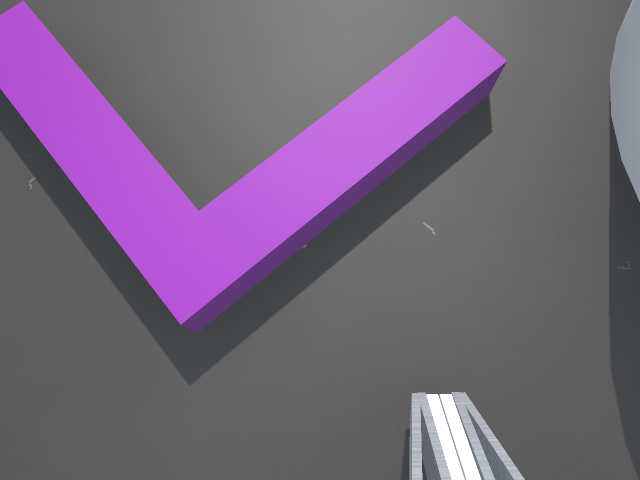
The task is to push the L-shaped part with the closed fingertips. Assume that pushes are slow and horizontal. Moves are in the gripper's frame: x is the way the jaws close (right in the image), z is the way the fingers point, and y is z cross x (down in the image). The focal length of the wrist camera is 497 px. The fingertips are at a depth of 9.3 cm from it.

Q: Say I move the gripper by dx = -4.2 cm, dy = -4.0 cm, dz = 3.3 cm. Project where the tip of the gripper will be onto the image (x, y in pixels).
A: (227, 159)

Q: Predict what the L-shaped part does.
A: It slides along with almost no turn.
